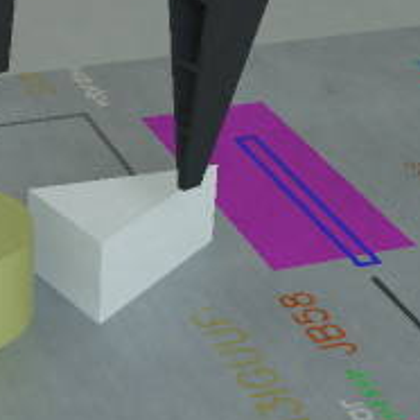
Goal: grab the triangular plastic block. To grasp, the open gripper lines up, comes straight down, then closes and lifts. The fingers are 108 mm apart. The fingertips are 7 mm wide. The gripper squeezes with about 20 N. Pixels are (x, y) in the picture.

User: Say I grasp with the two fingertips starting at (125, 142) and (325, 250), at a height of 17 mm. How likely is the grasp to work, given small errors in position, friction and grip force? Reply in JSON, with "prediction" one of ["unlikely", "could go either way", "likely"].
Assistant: {"prediction": "could go either way"}
